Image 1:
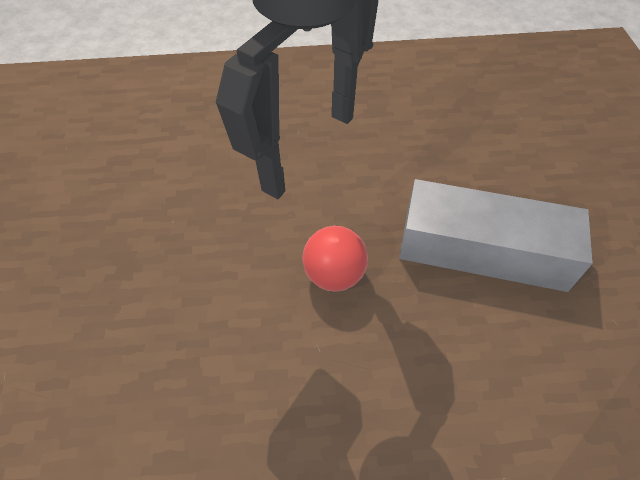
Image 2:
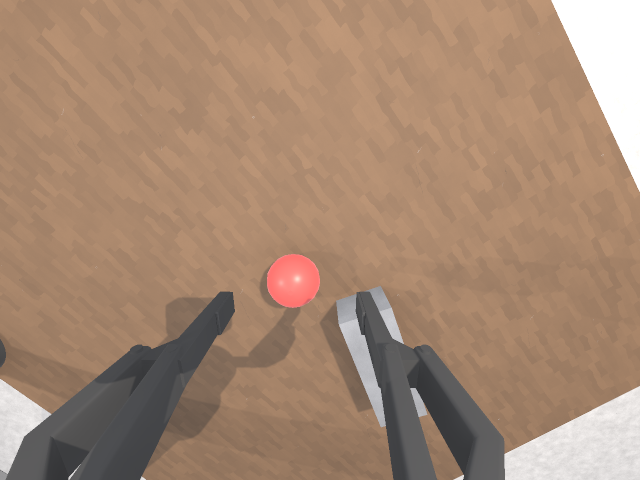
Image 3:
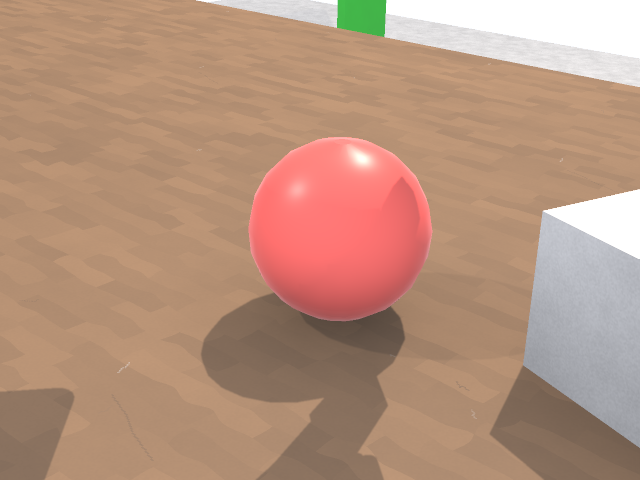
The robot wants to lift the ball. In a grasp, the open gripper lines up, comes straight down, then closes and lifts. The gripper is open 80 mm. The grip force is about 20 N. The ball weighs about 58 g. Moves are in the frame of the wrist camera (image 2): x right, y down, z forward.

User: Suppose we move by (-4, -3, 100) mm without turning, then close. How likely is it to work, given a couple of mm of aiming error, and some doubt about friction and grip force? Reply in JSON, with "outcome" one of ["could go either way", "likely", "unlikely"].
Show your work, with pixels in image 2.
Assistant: Open fingertips: (262, 275) and (338, 275)
Their height above the table: 33 mm
Way in: clear.
The fingers overlap it by 24 mm from their tips.
Width at the pads: 55 mm
Once gripped, the pads press on it about 15° from head-on.
Weight: about 58 g
Center of mass: (293, 280), 8 mm horizontally from the middle of where it's gripped
The pads can hold that.
Answer: {"outcome": "likely"}
